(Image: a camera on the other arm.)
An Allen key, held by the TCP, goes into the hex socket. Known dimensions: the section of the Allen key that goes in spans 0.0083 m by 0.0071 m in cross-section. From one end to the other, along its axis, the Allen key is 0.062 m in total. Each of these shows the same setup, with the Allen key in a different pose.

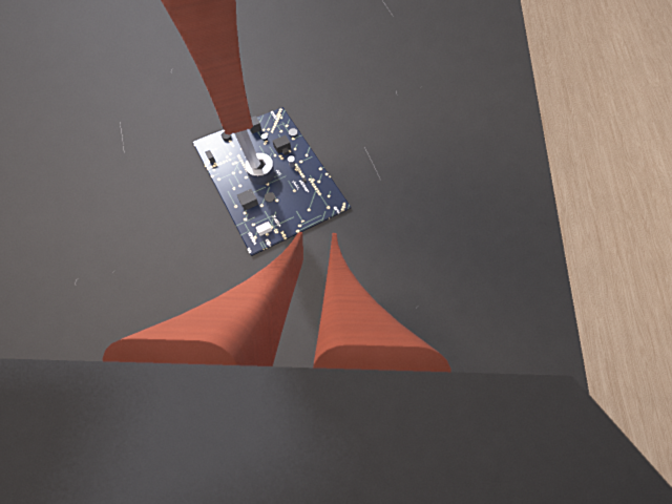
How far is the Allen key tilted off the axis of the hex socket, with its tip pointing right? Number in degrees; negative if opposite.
+4

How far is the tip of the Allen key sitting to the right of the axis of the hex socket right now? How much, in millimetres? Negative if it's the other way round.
-2.7
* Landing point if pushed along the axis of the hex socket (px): (254, 164)

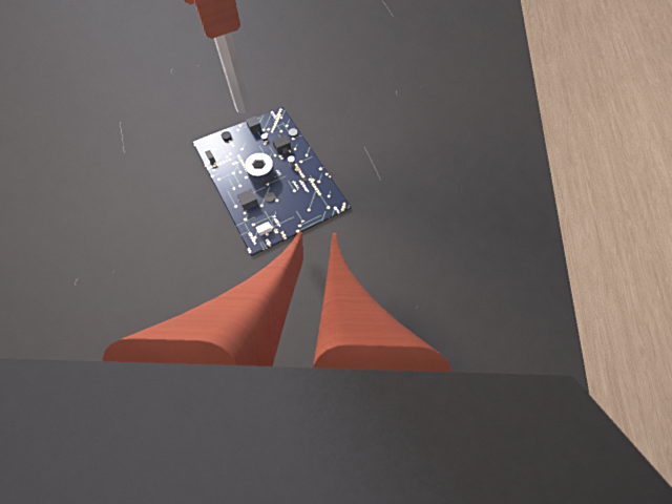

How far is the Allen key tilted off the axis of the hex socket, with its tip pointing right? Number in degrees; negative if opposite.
0

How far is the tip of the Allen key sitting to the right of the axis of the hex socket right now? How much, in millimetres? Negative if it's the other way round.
0.0
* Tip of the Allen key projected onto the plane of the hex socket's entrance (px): (258, 163)

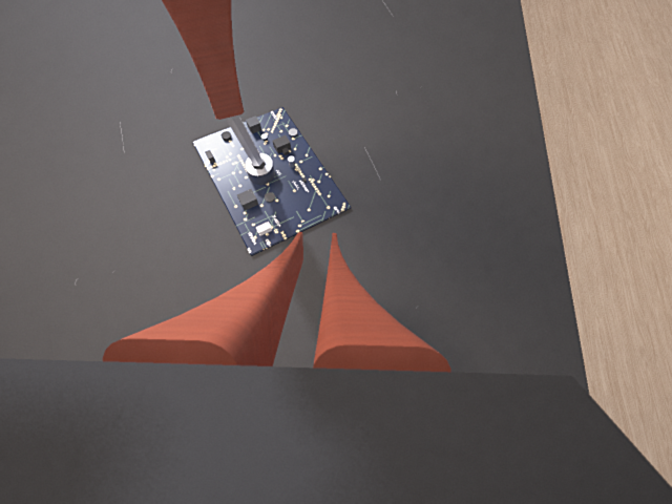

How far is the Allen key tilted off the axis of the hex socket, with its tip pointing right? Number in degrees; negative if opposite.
+10

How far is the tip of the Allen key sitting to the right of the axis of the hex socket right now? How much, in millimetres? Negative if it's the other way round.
-0.2
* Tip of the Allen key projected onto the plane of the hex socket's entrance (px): (258, 164)

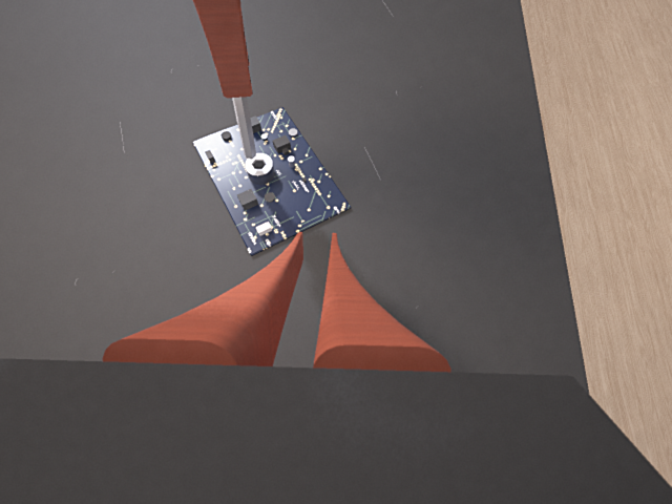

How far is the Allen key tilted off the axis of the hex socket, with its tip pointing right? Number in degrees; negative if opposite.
-5

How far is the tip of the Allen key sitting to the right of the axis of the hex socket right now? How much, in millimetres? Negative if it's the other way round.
-3.7
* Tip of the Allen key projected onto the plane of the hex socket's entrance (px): (253, 164)
